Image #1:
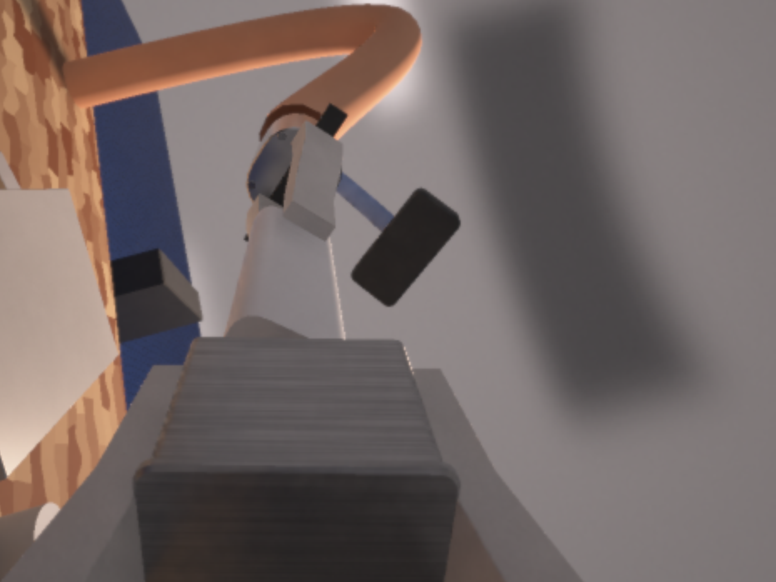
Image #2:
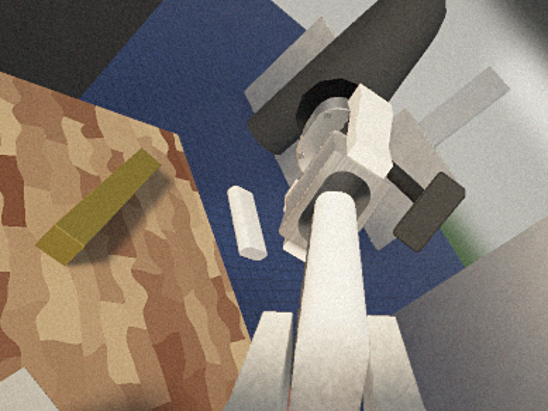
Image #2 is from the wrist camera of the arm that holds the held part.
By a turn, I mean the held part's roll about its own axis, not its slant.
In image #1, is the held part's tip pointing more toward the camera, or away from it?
toward

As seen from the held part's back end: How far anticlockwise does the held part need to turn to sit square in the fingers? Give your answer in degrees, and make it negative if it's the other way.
4.4
